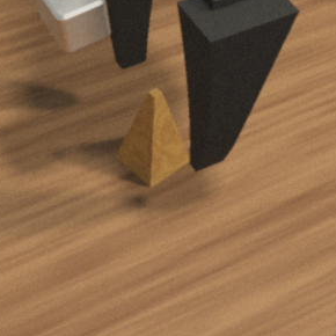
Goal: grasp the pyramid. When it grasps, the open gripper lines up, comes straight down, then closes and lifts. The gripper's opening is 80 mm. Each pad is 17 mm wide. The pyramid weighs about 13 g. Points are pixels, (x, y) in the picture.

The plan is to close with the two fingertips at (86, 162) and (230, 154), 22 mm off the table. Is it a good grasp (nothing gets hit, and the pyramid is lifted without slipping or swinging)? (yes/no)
no
